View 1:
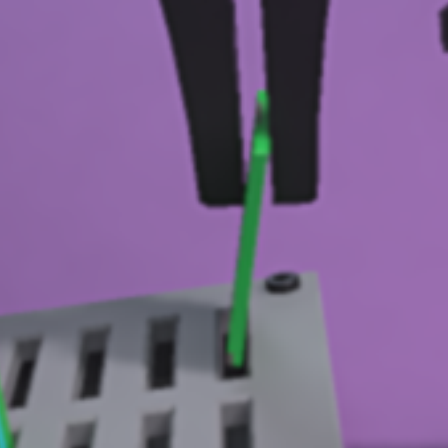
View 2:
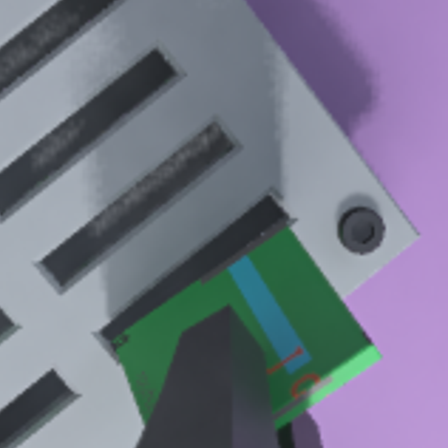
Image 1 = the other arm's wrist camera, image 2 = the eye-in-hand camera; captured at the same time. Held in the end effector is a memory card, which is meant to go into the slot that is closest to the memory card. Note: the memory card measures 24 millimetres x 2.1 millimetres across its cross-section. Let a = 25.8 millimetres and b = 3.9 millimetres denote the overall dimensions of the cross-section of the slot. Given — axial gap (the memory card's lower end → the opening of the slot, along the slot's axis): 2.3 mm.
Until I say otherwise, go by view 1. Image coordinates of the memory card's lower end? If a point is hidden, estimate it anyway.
(236, 326)

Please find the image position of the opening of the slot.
(232, 341)

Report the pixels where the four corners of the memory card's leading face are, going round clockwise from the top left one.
(232, 288), (246, 290), (241, 366), (225, 365)

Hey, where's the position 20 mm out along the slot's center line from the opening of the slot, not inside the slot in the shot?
(211, 212)

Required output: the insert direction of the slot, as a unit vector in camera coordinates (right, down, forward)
[0.17, 0.92, 0.36]

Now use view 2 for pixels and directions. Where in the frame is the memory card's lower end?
(202, 285)

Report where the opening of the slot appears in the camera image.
(195, 275)

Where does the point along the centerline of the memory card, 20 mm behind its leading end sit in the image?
(245, 364)

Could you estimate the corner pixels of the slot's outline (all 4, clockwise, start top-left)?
(98, 332), (271, 192), (292, 218), (119, 357)

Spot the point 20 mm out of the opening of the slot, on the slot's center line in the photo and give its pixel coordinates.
(220, 306)

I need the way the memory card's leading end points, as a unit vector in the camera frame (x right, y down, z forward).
[-0.27, -0.42, 0.87]

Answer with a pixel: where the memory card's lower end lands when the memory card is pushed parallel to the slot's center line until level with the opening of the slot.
(200, 282)

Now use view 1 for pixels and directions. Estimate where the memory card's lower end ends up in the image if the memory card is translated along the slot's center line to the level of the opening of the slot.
(239, 340)

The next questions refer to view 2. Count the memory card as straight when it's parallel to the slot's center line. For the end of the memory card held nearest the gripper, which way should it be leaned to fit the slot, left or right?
left

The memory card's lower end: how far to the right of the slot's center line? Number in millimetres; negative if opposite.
1

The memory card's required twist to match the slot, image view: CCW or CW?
CCW

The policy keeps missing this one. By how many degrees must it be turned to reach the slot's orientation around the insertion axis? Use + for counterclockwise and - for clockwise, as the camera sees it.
3°

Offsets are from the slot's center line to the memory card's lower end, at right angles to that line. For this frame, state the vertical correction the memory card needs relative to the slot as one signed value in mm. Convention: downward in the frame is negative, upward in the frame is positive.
+1 mm

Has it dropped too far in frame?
Yes

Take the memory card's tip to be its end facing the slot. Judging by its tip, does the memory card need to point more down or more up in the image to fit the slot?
down

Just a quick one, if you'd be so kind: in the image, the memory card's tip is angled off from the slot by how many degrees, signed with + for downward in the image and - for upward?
-15°
